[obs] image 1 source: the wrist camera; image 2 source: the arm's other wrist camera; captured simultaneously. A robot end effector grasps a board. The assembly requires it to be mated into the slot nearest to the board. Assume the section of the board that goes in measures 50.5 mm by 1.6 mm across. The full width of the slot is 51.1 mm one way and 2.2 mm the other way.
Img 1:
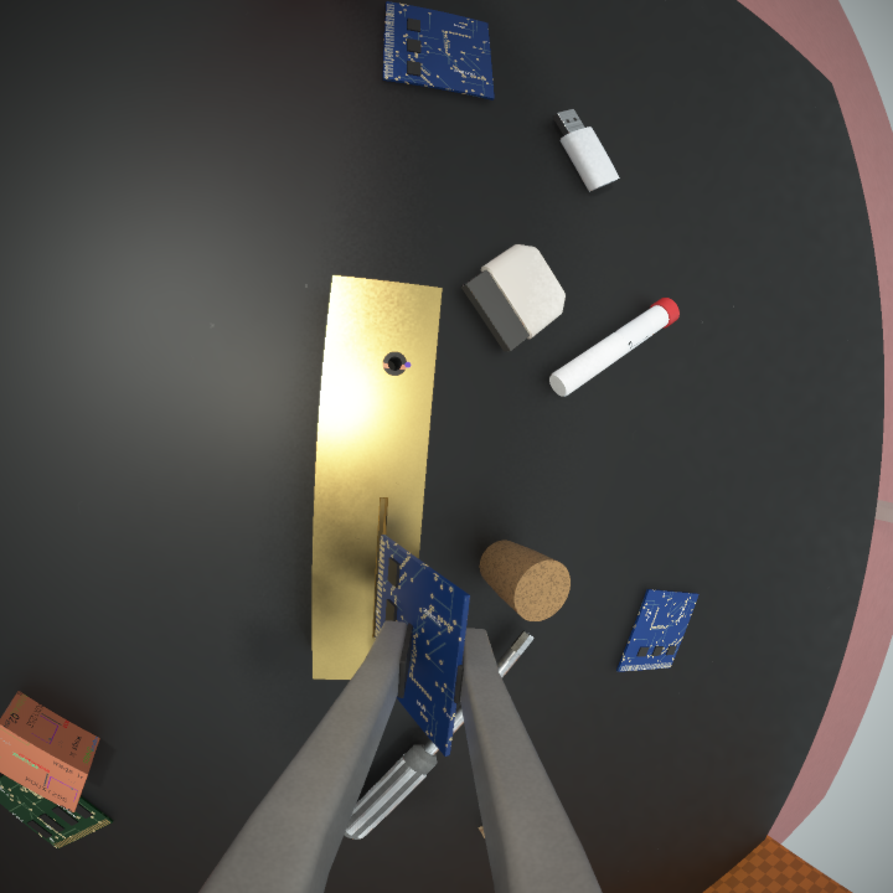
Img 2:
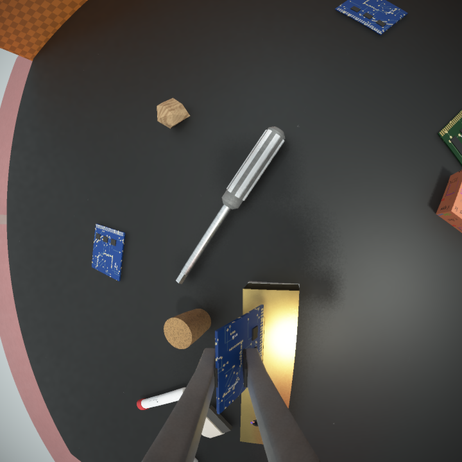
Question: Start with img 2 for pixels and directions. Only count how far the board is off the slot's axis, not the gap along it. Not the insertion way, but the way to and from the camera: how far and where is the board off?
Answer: 10.4 mm too close to the camera
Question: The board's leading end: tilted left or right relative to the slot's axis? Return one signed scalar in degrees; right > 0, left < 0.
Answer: 16
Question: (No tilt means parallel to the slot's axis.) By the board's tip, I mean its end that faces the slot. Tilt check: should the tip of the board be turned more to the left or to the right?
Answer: left
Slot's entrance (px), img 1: (379, 571)
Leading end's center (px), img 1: (378, 605)
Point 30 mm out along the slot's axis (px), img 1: (390, 608)
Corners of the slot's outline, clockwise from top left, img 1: (380, 498), (387, 498), (379, 637), (373, 636)
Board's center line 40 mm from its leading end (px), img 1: (435, 664)
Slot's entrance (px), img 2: (261, 351)
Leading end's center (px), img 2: (261, 340)
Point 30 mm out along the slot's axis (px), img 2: (253, 374)
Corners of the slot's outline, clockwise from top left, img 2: (260, 317), (264, 317), (261, 381), (258, 381)
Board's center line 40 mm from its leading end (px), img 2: (228, 367)
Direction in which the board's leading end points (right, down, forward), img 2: [0.52, 0.01, 0.86]
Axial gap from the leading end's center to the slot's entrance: 4.9 mm
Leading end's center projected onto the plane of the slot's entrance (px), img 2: (262, 337)
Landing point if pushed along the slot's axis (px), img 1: (377, 599)
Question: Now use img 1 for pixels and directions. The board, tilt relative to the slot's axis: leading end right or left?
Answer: Left
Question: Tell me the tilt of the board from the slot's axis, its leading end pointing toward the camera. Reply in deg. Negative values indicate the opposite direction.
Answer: 5
